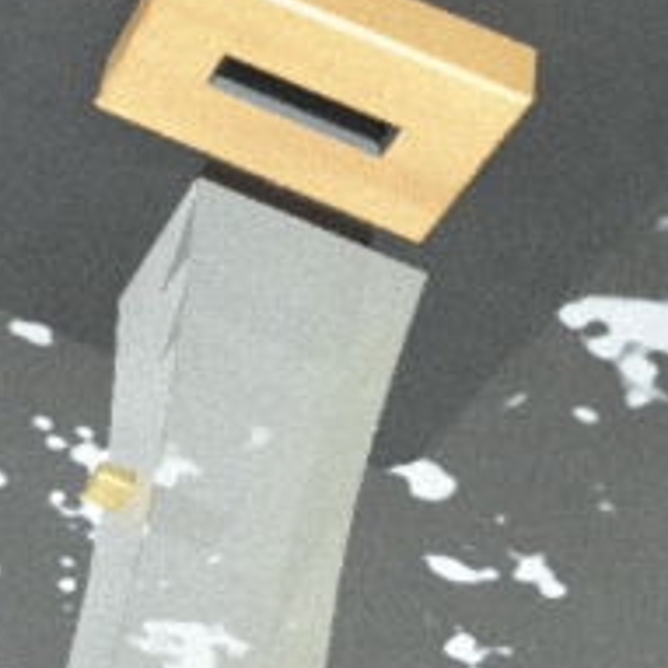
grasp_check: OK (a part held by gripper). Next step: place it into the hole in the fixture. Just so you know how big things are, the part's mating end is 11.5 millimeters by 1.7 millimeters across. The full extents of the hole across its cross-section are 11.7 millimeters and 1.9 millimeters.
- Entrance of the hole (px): (303, 105)
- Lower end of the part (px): (283, 202)
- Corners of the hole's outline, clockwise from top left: (228, 62), (390, 130), (376, 149), (216, 81)
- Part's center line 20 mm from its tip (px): (238, 430)
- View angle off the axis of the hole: 39°
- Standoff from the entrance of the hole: 9.9 mm
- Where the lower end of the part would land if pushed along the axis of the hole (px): (302, 106)
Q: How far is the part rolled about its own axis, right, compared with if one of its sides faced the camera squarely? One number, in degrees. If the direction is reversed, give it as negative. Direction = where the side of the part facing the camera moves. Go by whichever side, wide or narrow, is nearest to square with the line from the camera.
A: 18
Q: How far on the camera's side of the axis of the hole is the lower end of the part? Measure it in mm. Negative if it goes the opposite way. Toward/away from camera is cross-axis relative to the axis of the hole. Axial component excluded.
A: -0.1
